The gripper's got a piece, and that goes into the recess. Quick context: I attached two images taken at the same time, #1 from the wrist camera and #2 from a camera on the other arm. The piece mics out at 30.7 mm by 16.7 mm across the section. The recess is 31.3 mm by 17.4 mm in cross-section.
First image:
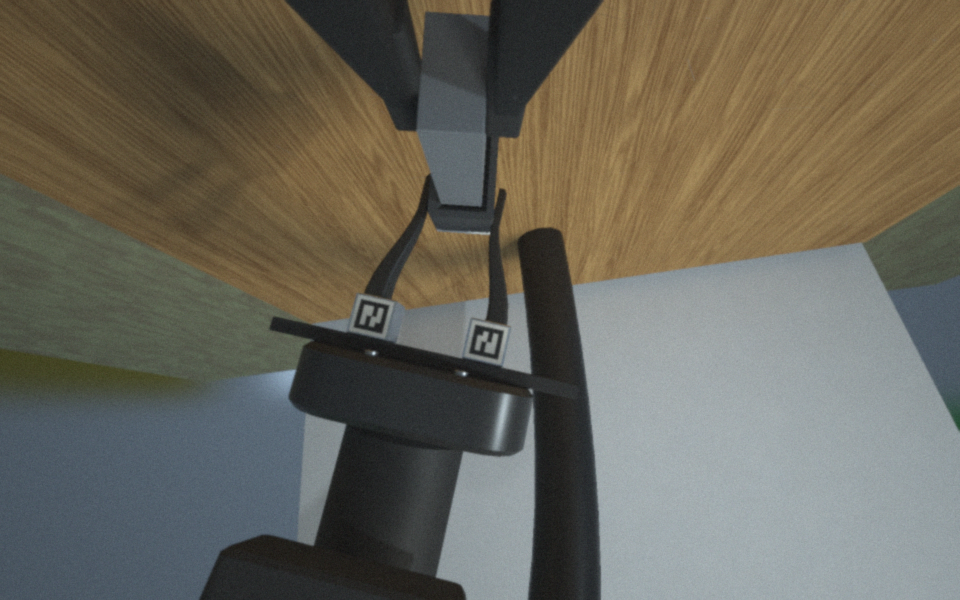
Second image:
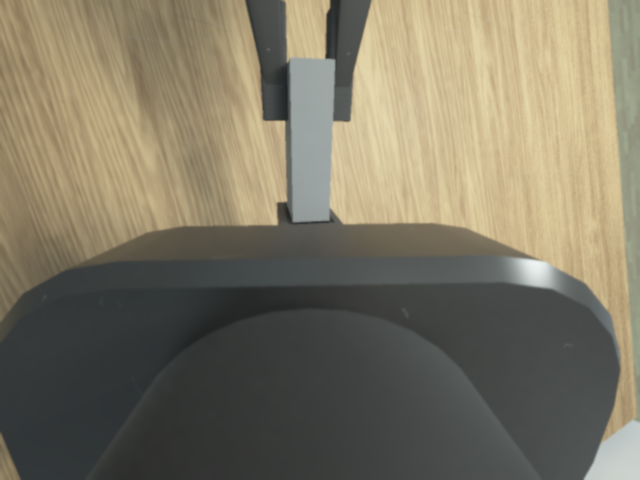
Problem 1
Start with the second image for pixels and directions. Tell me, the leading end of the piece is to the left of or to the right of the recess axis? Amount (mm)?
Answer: 0.0 mm

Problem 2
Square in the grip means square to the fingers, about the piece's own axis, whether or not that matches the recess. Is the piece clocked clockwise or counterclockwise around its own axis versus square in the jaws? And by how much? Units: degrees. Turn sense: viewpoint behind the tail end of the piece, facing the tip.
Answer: 0°

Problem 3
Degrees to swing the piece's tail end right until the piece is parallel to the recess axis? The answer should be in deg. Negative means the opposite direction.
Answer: 0

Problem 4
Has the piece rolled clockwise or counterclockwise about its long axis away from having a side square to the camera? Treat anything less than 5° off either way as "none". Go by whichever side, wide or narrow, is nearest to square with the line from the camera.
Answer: counterclockwise
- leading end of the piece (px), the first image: (463, 168)
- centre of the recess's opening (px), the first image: (463, 169)
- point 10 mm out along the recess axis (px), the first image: (462, 159)
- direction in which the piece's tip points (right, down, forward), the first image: [0.00, 0.04, 1.00]
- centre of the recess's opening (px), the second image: (306, 211)
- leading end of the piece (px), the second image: (306, 211)
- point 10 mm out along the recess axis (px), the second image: (306, 192)
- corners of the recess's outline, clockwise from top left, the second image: (286, 204), (317, 203), (330, 221), (292, 223)
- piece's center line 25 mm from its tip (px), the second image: (306, 160)
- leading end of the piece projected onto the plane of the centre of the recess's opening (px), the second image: (306, 211)
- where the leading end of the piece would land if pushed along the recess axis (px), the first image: (463, 169)

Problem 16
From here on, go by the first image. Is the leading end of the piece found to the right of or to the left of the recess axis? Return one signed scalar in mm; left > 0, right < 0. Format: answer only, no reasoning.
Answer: 0.0
